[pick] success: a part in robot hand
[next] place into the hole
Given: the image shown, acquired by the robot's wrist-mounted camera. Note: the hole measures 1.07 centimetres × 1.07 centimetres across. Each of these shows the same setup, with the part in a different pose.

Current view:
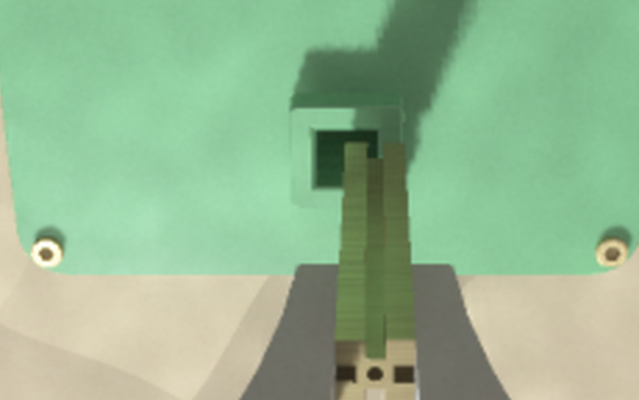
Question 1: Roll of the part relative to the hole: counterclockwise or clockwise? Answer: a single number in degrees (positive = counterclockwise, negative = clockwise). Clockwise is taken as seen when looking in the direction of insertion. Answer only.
0

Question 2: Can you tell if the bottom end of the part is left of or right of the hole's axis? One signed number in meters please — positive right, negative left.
0.0049

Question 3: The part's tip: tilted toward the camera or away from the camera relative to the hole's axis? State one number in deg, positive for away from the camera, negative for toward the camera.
0

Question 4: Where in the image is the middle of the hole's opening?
[346, 159]

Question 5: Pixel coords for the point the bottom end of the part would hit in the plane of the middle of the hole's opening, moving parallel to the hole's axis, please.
[375, 164]

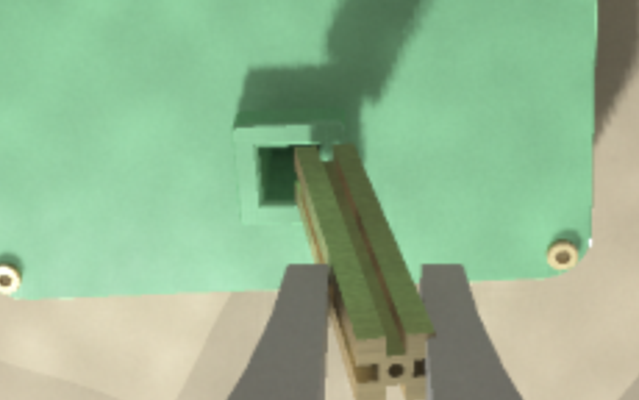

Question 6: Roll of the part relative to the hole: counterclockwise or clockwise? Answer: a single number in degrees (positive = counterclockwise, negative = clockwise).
-3

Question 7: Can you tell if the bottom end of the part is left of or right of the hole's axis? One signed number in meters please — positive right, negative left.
0.0056

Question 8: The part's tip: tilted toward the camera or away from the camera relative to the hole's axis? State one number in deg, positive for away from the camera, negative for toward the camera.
2

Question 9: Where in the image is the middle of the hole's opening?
[291, 174]

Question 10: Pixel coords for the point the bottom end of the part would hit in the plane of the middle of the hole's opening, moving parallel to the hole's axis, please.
[325, 162]

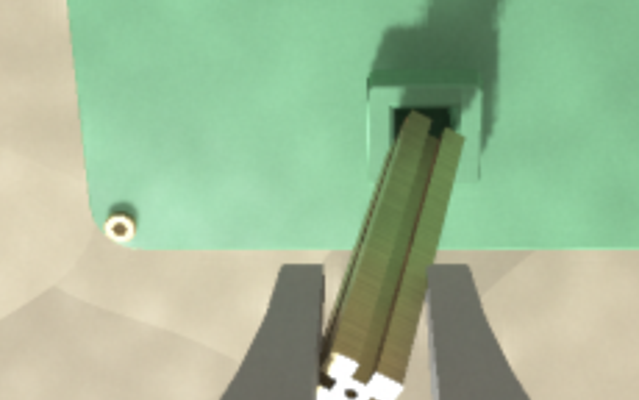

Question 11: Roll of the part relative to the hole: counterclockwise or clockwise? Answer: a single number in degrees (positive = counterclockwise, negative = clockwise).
-25

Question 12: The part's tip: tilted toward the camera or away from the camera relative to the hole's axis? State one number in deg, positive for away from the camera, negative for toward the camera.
-4

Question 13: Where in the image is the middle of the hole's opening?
[424, 137]

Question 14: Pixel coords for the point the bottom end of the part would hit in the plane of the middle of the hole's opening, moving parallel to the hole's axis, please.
[424, 136]

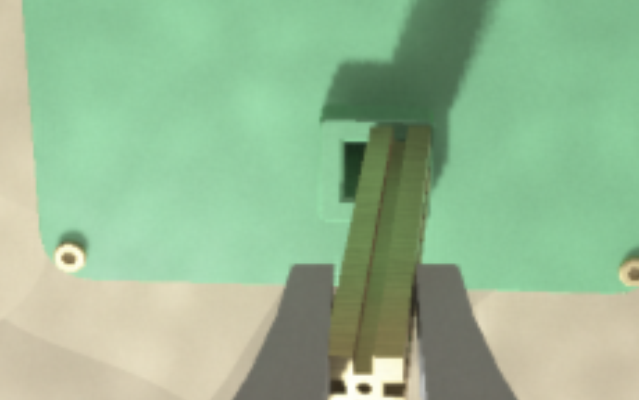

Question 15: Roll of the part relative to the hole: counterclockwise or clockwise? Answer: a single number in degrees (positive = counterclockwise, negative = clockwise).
3

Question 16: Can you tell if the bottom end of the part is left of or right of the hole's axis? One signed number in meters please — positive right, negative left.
0.0044

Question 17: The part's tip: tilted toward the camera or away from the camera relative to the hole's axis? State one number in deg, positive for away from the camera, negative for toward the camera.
-5

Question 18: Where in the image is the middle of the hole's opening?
[375, 172]

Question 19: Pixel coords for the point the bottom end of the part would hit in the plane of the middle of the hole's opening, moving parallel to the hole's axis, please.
[401, 149]

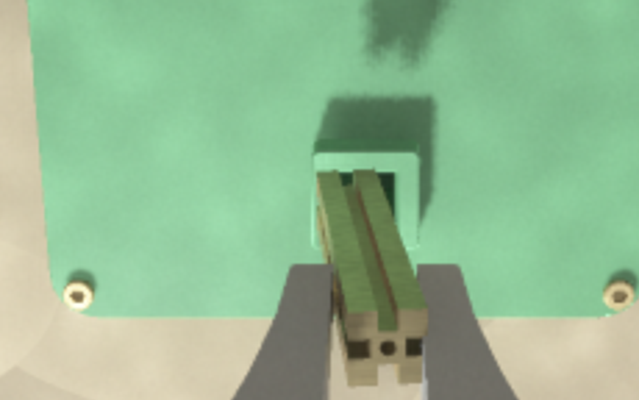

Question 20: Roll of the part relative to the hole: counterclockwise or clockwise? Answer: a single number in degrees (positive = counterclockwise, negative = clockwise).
0

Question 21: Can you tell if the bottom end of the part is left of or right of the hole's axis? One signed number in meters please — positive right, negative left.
-0.0036

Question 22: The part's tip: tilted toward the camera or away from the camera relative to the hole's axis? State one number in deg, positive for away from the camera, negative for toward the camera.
4

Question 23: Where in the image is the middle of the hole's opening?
[365, 201]

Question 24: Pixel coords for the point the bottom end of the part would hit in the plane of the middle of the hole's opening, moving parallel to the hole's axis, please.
[347, 175]

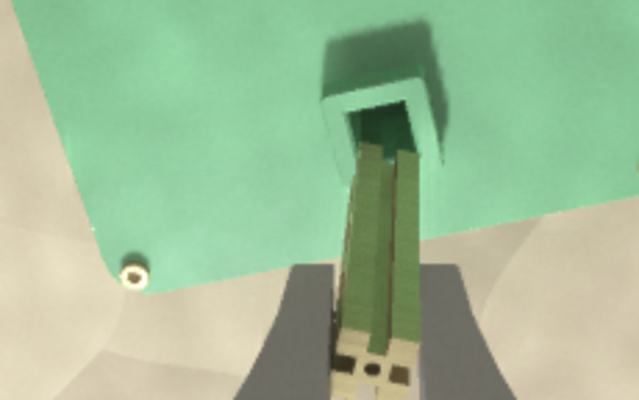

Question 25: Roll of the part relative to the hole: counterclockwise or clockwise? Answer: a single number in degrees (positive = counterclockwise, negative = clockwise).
-25

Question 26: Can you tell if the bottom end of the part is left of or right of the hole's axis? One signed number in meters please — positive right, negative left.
0.0001

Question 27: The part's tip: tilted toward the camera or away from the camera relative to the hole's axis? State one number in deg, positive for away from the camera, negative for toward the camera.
2

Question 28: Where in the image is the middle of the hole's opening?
[382, 133]

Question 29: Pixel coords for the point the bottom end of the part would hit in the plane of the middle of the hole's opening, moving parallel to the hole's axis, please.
[383, 135]

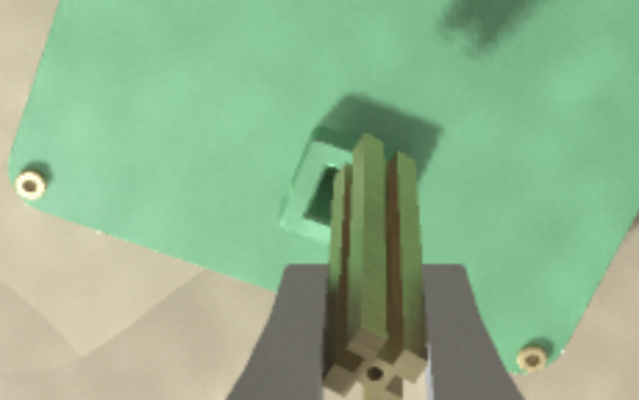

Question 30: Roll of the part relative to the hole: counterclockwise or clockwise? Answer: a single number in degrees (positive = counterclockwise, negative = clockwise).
-10

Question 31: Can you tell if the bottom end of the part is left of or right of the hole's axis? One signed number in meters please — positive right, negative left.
0.0051

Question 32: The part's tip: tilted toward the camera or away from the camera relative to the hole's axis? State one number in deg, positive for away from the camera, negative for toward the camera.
0

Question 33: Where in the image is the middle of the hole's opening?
[344, 200]

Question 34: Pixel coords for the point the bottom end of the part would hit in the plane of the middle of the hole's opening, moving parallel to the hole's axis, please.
[374, 141]

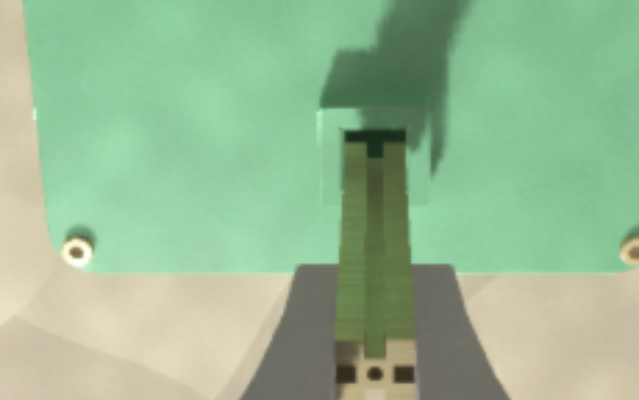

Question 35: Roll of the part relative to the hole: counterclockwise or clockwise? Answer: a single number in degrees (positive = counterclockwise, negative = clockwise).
0

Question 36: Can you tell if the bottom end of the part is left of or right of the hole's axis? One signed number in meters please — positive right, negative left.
0.0000

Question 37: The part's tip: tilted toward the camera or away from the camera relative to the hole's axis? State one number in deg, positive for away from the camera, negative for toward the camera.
0

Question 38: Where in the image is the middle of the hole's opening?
[375, 158]

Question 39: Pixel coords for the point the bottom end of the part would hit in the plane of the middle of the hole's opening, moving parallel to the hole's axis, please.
[375, 158]
